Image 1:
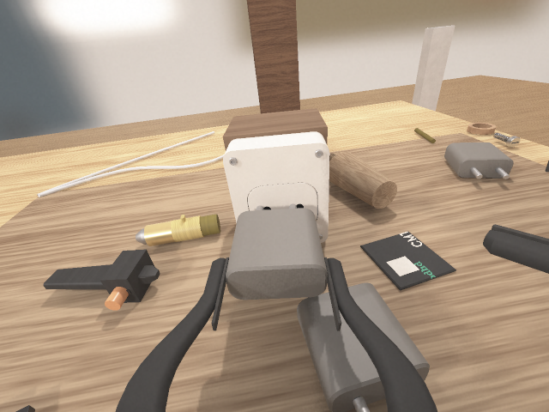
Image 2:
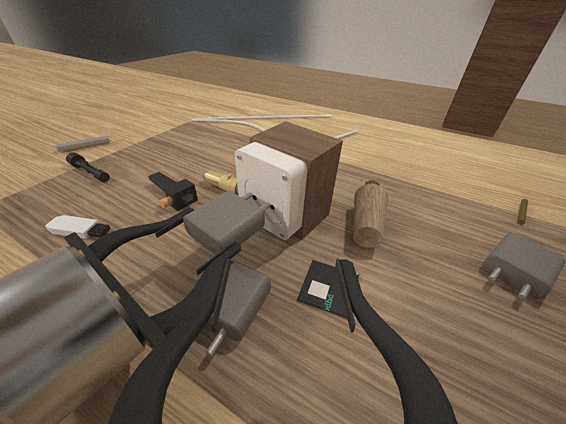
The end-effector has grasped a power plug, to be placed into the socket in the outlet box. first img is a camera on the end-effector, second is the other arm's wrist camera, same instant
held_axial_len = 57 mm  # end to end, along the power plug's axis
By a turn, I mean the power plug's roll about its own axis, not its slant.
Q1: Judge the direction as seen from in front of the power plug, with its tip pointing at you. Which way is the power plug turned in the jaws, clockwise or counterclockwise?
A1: Clockwise
